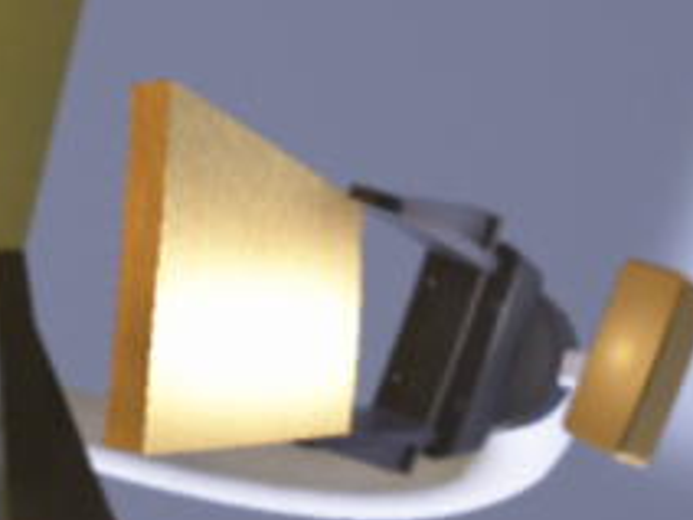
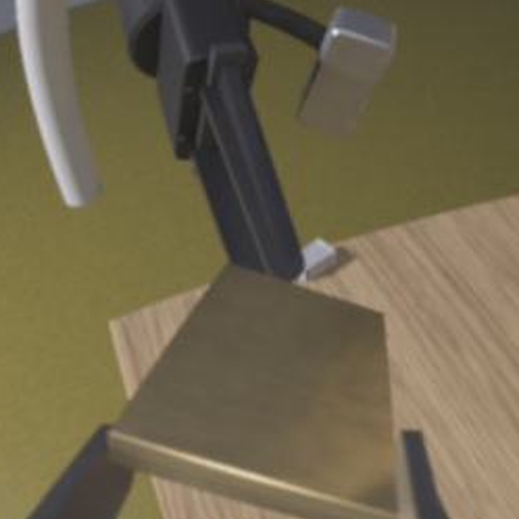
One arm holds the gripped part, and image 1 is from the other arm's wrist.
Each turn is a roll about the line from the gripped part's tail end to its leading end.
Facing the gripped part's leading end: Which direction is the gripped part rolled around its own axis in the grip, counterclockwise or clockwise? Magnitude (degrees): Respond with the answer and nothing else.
18° counterclockwise
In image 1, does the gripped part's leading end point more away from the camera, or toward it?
toward
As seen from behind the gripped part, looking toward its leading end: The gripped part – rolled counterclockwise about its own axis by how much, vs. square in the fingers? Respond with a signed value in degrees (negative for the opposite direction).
-18
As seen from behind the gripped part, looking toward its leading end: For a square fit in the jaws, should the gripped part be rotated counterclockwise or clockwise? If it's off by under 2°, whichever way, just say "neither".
counterclockwise
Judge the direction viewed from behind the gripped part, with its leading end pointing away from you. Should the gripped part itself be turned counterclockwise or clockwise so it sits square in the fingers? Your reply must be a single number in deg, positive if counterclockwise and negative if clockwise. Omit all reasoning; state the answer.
18
